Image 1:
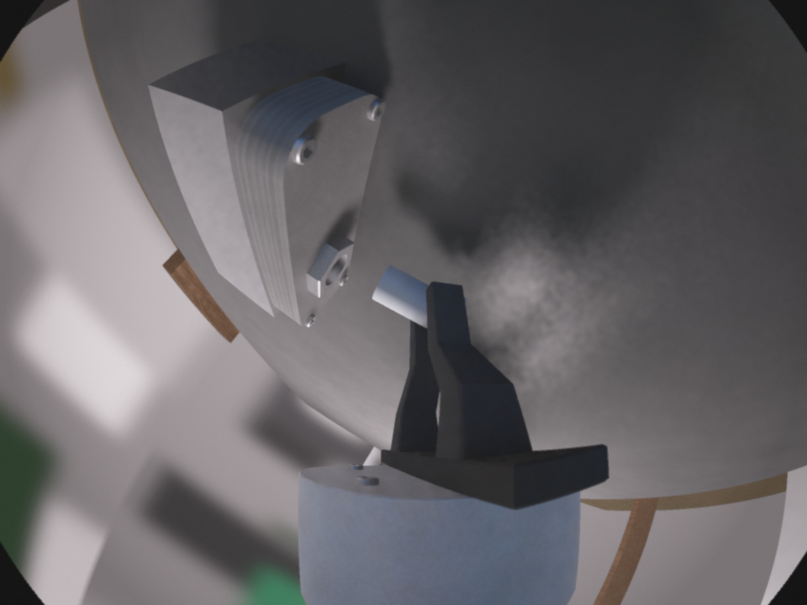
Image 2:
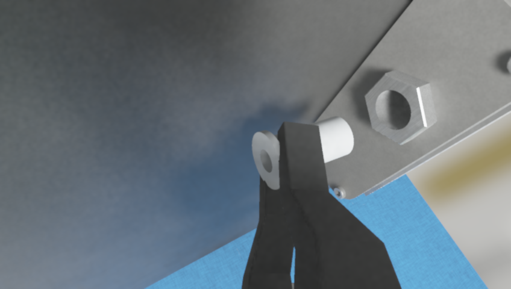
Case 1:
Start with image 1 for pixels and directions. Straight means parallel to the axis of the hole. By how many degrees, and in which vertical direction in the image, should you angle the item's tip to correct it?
4.4° up

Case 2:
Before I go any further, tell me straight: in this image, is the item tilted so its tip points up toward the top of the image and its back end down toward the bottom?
No

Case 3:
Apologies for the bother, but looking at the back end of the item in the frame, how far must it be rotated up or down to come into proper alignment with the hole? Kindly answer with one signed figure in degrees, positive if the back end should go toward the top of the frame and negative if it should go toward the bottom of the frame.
-4.4°

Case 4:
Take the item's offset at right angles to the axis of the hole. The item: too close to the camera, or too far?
Too close

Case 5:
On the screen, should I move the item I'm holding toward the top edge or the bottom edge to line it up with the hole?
bottom

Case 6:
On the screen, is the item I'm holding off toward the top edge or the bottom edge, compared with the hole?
top

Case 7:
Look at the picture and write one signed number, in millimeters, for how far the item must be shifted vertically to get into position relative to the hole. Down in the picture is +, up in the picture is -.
+5 mm
